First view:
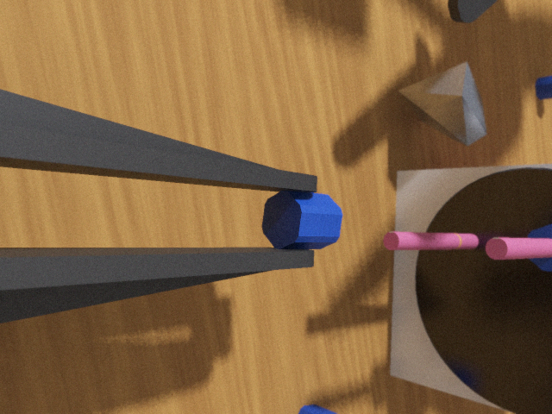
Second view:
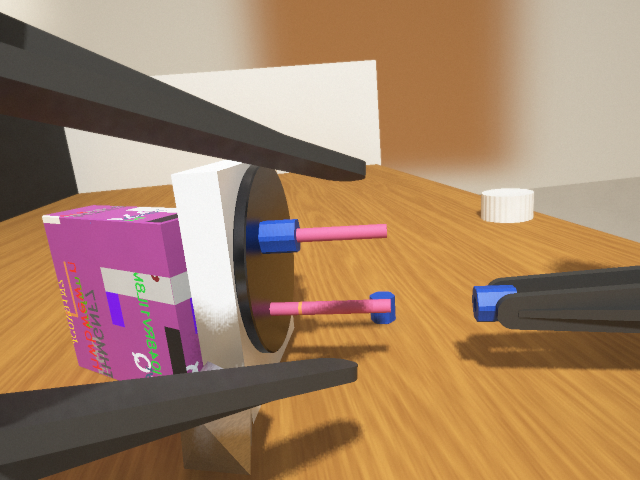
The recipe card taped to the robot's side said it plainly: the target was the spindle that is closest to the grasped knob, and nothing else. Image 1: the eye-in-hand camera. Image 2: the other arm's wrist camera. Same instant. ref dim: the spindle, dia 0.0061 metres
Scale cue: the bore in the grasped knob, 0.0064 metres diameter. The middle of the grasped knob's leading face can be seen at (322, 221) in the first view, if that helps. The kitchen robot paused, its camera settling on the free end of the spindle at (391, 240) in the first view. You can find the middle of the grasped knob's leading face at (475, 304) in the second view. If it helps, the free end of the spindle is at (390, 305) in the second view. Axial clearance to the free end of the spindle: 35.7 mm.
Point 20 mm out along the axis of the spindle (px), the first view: (352, 240)
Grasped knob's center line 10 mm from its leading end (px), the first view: (297, 220)
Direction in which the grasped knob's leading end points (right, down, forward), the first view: [0.74, 0.06, 0.67]
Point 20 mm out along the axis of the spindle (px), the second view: (436, 304)
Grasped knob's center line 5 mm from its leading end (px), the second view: (487, 303)
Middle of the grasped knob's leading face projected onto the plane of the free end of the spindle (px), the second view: (390, 306)
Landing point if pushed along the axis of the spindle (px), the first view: (396, 224)

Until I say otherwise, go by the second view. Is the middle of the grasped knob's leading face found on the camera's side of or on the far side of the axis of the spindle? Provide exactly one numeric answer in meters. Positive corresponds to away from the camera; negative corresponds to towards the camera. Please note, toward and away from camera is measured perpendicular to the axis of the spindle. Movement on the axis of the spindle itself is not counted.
-0.0056
